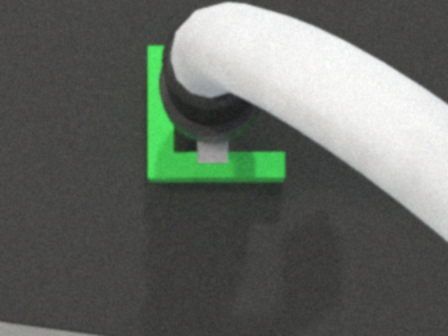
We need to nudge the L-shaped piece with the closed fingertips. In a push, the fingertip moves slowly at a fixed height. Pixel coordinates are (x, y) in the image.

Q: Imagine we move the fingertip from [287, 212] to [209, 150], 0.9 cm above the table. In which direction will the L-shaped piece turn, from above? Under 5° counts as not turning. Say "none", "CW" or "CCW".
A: CCW
